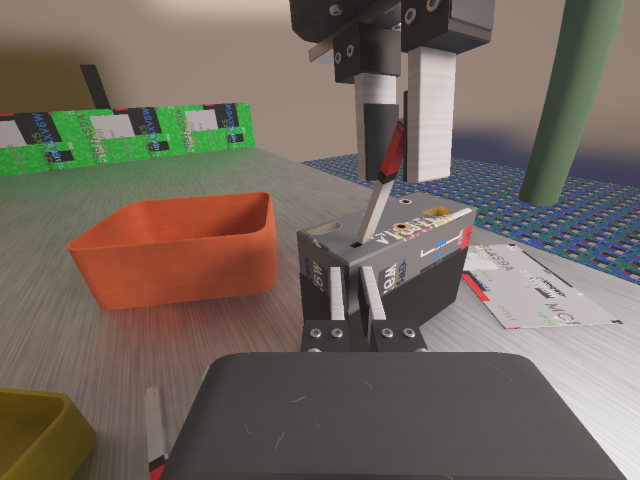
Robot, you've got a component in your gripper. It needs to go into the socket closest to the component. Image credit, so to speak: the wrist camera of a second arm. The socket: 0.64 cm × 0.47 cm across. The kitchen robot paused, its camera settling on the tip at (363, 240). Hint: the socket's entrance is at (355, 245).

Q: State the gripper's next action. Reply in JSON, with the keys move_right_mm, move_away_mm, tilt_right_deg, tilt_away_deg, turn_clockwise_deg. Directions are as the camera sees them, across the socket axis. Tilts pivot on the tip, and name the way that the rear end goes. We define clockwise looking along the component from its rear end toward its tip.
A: {"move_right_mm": -4.4, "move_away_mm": -4.1, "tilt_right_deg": -10, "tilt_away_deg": 27, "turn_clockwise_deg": -1}

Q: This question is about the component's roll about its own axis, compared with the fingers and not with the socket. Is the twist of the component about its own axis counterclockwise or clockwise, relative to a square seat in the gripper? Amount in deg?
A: Unclear from this view: somewhere between 38° clockwise and 12° counterclockwise. I'd look again from closer, or from another side.

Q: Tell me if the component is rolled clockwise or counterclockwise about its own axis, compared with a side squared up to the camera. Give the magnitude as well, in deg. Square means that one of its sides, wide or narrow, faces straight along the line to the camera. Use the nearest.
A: Can't tell exactly from this view: probably between 51° clockwise and 2° clockwise. A closer look or another angle would help.
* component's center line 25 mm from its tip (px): (373, 213)
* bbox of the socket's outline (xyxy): [349, 242, 362, 248]
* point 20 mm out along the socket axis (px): (356, 214)
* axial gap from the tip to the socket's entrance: 1 mm
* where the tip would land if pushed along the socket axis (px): (363, 242)
